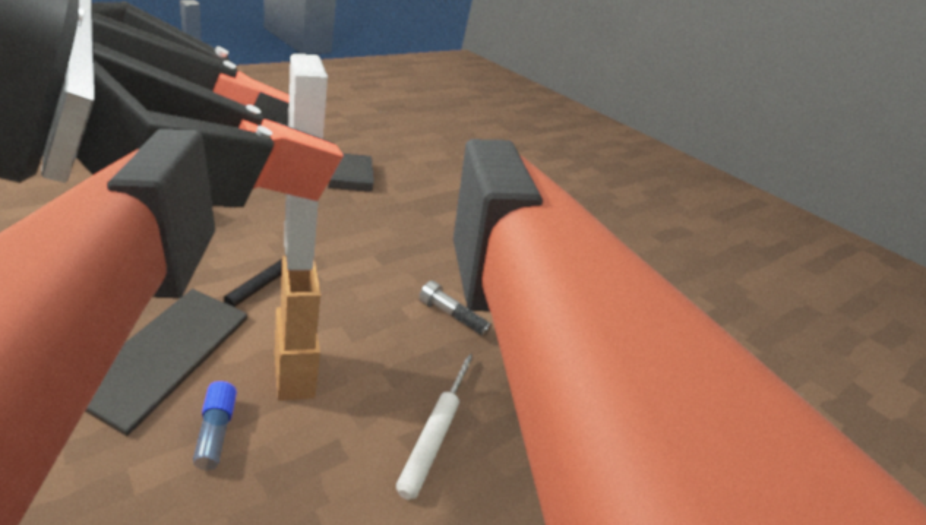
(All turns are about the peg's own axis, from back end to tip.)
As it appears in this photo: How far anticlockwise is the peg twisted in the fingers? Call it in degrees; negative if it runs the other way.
-13
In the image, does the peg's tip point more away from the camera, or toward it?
Away
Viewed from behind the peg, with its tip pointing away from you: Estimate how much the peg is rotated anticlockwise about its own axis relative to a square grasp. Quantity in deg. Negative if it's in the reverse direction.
-13
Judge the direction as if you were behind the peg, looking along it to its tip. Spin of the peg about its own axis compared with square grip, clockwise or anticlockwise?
Clockwise
